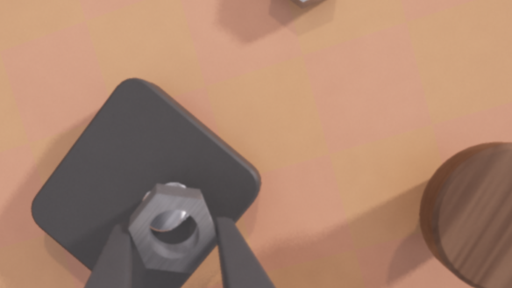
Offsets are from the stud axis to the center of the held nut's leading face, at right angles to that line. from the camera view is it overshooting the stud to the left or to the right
to the right
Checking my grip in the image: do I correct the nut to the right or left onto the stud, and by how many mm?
Left, 3.3 mm
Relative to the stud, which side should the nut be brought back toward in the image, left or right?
Left
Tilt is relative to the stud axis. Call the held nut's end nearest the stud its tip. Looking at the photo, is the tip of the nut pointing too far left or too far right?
It's pointing too far left.
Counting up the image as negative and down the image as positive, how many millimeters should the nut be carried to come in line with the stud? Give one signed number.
-2.0 mm
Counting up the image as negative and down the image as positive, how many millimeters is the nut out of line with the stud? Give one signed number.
+2.0 mm
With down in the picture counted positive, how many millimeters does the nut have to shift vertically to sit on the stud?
-2.0 mm
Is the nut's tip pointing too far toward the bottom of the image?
No
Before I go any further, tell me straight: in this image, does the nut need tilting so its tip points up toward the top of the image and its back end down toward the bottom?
No
